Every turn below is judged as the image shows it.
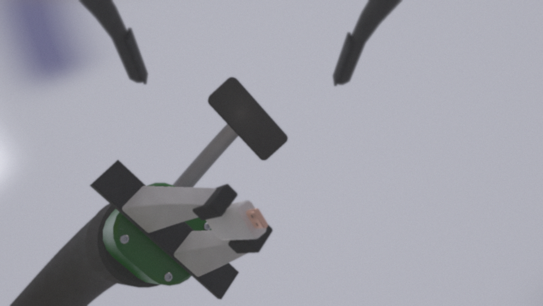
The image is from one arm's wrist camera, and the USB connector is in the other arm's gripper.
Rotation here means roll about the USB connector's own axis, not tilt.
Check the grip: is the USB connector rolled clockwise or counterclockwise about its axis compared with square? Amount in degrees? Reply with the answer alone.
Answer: 14.7 deg clockwise
